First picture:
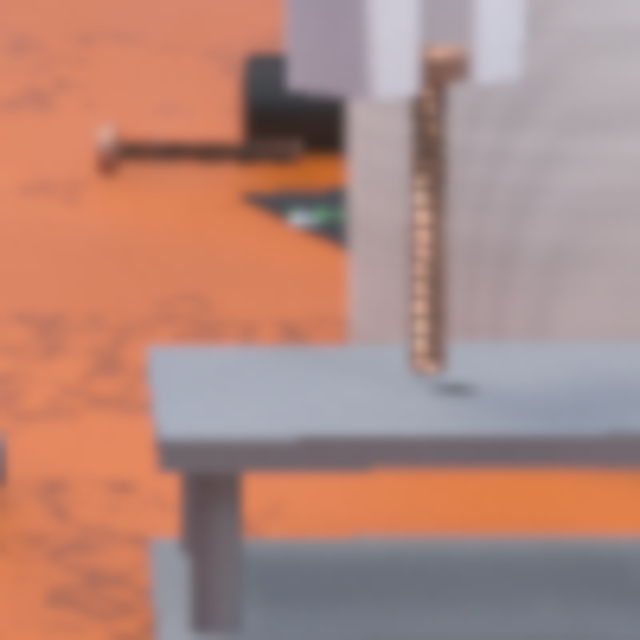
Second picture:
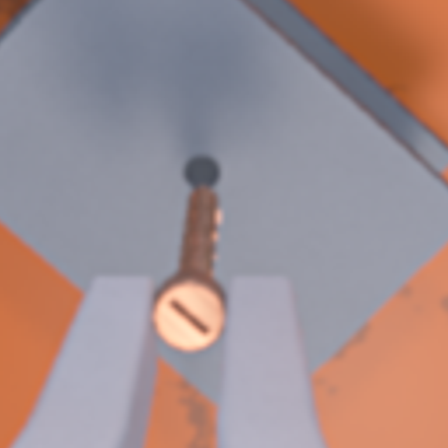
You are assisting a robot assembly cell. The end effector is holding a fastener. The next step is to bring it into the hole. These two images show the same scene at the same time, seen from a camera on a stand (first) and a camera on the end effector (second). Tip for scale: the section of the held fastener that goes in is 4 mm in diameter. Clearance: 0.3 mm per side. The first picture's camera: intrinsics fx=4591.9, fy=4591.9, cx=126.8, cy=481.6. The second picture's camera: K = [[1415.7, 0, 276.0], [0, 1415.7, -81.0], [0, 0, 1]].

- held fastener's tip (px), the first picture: (427, 369)
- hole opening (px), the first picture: (453, 389)
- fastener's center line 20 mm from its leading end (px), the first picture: (428, 161)
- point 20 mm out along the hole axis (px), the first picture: (455, 180)
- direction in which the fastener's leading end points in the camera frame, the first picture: [0.01, 0.97, 0.23]
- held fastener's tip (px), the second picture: (203, 201)
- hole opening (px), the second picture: (202, 172)
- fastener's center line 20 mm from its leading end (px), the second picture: (195, 272)
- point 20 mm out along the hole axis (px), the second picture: (193, 239)
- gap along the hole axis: 1.5 mm
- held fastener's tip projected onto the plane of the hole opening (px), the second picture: (204, 196)
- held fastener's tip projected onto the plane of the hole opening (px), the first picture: (427, 385)
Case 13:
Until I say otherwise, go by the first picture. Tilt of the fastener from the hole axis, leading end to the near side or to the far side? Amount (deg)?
0 degrees
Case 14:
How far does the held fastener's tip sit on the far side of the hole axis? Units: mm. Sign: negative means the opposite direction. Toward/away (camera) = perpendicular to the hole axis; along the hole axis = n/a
1.9
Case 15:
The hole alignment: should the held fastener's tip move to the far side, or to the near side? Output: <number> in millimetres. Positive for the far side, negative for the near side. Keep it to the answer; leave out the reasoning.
-1.9
